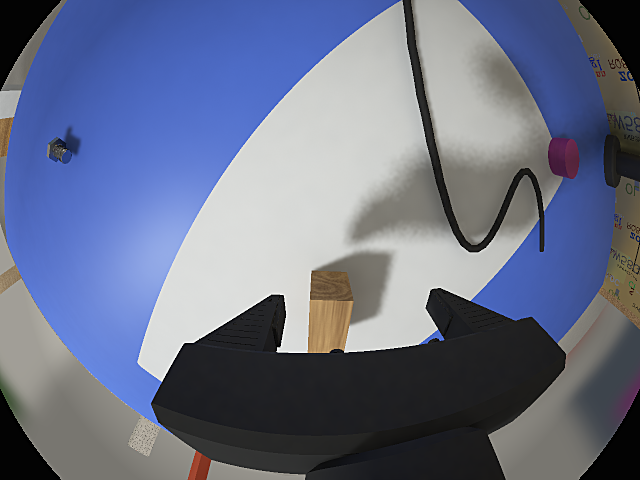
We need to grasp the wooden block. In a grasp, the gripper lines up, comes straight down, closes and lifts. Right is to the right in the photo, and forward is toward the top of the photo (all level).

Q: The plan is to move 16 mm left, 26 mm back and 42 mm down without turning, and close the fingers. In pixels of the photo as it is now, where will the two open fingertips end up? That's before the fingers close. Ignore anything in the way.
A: (273, 296) and (379, 295)

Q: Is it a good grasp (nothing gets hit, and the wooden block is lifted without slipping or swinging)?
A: Yes

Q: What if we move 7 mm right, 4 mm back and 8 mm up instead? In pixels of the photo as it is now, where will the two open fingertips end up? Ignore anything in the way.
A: (297, 320) and (441, 311)

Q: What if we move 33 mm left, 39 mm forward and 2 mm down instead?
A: (216, 236) and (381, 234)

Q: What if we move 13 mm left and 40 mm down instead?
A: (274, 269) and (389, 267)
